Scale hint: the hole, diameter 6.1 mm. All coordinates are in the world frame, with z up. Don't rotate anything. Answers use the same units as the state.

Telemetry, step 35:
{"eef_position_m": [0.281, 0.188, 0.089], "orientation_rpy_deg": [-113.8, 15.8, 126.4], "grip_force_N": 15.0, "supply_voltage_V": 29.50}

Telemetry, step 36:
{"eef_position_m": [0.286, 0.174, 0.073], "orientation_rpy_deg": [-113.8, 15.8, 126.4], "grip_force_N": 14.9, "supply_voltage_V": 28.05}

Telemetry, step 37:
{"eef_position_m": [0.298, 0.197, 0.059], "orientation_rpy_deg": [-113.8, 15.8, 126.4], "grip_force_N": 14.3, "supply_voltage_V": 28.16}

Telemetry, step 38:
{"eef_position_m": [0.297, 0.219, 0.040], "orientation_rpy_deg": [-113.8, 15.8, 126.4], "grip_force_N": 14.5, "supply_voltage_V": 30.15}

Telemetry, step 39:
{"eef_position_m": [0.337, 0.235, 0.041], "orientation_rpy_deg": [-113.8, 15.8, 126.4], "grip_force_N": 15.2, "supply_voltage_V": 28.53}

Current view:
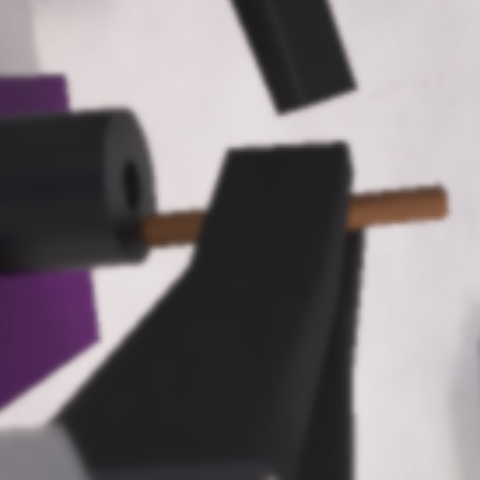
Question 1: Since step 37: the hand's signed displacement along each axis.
[0.039, 0.038, -0.018]
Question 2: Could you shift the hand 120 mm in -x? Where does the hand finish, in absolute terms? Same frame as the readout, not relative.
[0.217, 0.235, 0.041]
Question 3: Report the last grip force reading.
15.2 N
